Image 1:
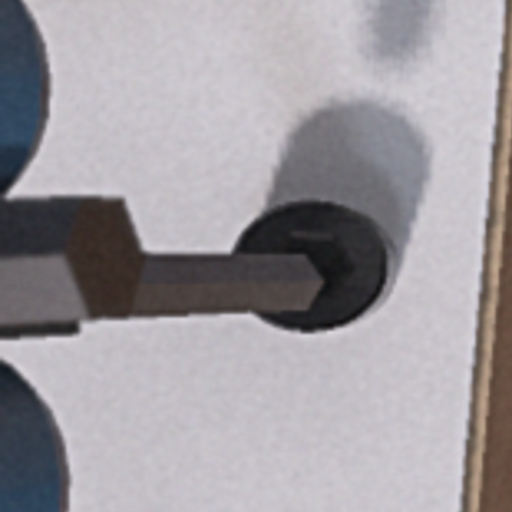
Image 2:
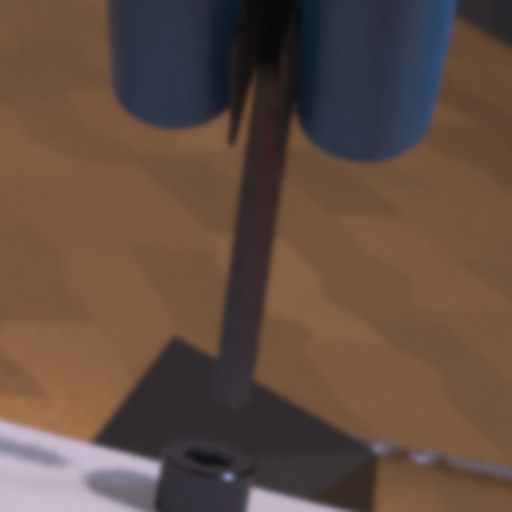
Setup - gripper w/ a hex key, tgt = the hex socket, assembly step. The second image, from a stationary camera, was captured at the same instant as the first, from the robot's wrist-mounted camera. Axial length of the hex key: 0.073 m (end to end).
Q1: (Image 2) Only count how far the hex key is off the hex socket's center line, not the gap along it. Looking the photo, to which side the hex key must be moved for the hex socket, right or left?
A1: Left
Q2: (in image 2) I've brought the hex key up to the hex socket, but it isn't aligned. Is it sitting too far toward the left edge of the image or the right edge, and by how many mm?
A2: The right edge, 1 mm
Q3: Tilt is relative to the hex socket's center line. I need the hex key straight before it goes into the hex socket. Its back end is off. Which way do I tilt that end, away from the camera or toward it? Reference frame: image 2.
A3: Away from the camera.
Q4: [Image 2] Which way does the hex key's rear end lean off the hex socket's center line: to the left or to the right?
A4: Left
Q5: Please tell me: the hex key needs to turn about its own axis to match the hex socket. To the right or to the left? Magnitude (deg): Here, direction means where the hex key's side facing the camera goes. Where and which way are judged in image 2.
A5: 7° left
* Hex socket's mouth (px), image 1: [309, 266]
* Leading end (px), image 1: [289, 283]
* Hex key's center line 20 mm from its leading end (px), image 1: [132, 286]
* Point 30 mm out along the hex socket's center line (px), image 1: [221, 262]
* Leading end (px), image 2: [231, 397]
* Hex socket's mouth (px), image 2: [209, 457]
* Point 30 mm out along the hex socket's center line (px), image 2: [255, 195]
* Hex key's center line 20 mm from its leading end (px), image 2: [254, 238]
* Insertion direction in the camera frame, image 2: [-0.11, 0.94, 0.33]
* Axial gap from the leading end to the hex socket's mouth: 7 mm
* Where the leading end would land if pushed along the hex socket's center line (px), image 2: [220, 460]
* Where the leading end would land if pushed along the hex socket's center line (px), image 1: [307, 283]
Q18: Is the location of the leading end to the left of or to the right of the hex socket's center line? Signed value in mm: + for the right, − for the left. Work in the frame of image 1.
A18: 0
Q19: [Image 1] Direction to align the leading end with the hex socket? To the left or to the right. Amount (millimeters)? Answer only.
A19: 0 mm
